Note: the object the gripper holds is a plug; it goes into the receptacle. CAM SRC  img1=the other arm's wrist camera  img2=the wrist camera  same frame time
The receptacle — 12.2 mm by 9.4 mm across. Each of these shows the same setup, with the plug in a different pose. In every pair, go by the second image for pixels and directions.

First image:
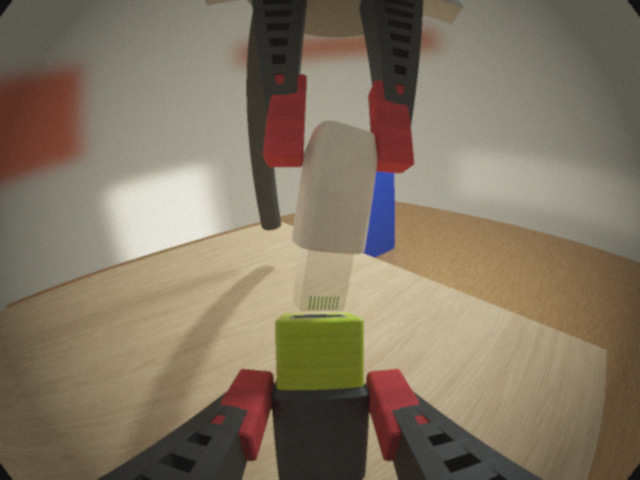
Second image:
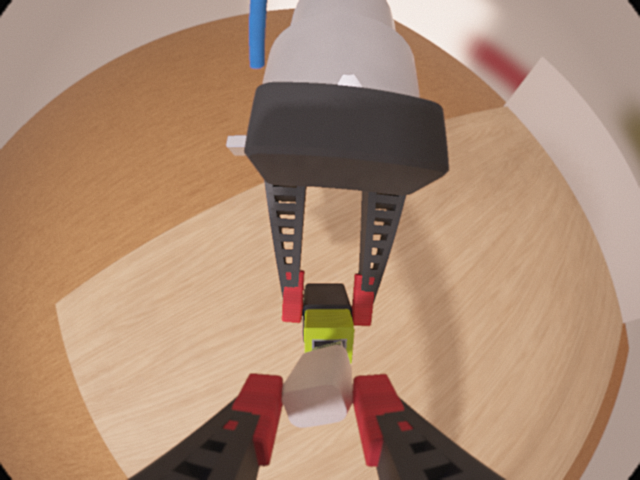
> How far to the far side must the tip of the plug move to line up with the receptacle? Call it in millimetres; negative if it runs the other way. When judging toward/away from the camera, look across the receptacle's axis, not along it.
0.0
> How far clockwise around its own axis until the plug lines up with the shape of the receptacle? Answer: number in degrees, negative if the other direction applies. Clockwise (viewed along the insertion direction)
18.0
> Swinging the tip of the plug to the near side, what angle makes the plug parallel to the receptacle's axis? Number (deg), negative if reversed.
20.4
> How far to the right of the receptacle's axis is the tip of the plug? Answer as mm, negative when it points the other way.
-0.1
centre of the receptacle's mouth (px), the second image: (329, 348)
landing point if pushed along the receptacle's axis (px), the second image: (328, 348)
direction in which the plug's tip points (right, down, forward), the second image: [0.11, 0.15, 0.98]

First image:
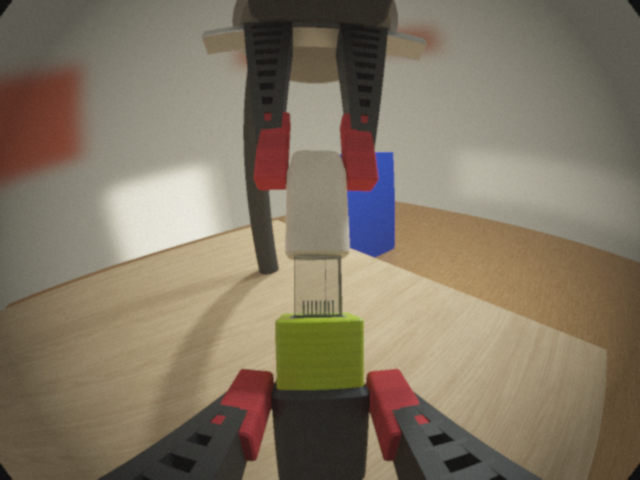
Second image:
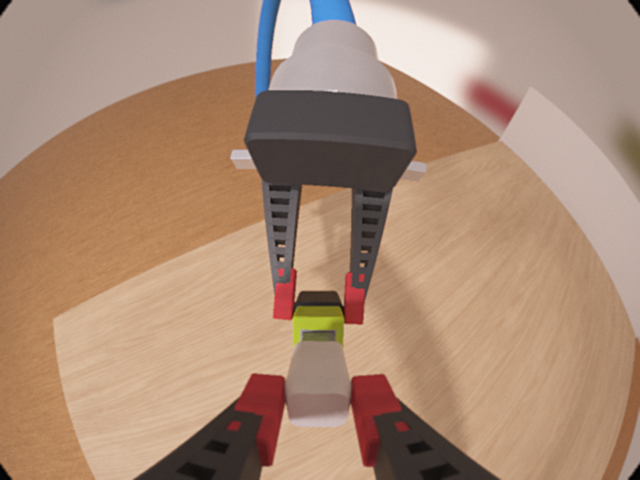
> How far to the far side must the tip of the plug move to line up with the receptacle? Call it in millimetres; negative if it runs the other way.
0.0
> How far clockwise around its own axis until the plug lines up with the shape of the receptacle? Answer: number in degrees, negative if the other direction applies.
0.0
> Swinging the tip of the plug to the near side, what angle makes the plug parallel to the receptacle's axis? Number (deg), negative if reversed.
0.0
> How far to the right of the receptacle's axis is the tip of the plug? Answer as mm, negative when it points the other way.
0.0
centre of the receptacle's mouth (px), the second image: (318, 340)
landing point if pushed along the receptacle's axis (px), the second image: (318, 340)
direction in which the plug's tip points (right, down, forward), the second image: [0.00, 0.01, 1.00]
